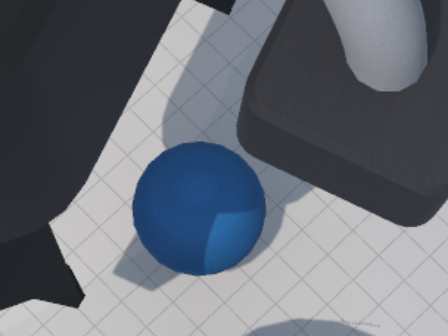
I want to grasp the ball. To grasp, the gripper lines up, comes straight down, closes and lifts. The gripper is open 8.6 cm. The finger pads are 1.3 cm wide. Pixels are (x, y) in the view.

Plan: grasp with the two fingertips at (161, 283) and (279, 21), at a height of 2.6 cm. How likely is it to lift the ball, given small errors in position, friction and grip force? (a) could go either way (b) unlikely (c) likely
a
